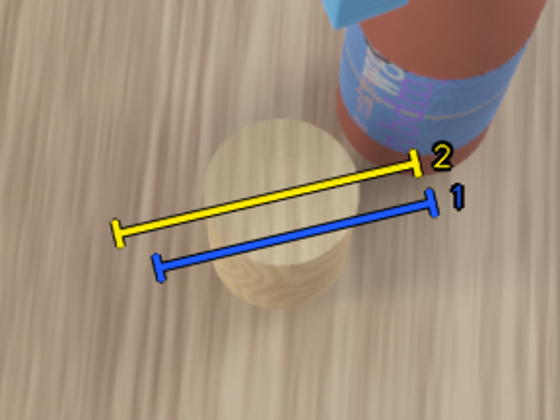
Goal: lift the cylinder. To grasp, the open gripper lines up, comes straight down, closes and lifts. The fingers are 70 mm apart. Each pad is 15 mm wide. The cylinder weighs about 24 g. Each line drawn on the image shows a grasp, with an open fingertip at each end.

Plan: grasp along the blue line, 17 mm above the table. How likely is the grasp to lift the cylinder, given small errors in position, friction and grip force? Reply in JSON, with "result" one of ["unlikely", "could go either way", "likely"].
{"result": "likely"}
